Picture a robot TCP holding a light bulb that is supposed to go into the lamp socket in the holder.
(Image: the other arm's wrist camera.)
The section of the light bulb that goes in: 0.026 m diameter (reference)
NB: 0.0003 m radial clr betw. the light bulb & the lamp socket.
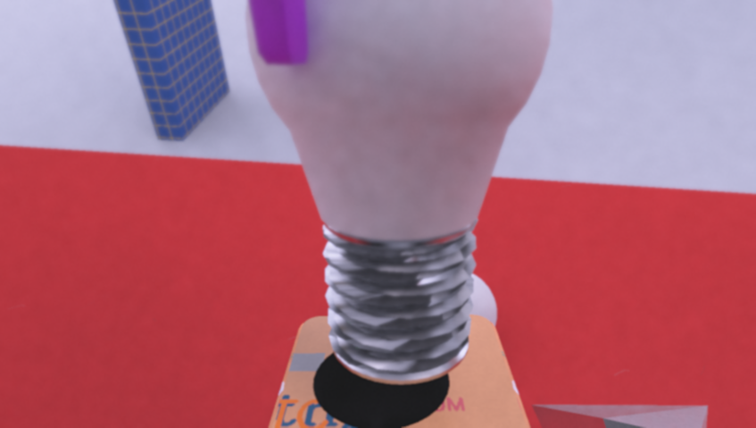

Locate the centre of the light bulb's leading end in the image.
(399, 340)

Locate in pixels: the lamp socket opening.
(381, 378)

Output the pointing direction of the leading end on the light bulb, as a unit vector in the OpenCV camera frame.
[0.02, 0.93, 0.36]

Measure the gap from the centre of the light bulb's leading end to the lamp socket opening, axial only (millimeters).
10 mm

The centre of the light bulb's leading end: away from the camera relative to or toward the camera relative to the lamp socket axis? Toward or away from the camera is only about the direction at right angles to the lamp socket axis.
toward

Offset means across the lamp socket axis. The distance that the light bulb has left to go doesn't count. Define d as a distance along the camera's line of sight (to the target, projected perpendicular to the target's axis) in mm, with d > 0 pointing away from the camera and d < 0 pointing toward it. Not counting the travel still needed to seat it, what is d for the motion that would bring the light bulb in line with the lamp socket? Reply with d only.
2

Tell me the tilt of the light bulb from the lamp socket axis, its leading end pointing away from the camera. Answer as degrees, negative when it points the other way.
0

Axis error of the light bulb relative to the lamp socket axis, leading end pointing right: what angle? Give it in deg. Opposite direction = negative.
0

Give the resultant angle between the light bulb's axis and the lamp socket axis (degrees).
0 deg
